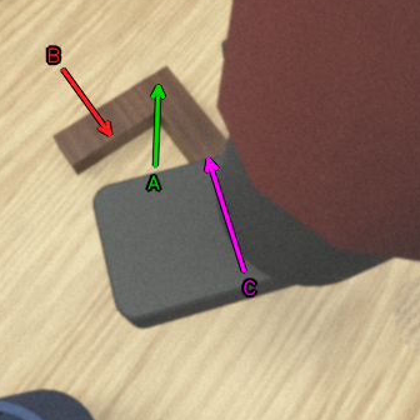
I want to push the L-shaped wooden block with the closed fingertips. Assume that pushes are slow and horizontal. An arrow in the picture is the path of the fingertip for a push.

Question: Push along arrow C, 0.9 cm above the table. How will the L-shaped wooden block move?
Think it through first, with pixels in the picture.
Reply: The push goes from (244, 270) to (208, 159).
In the picture, it goes mostly up.
The center of mass is at (160, 133).
The push's line passes right of the center of mass.
Pushing up, right of the center of mass, turns it counterclockwise.
Answer: It slides, and turns counterclockwise by about 15° (seen from above).
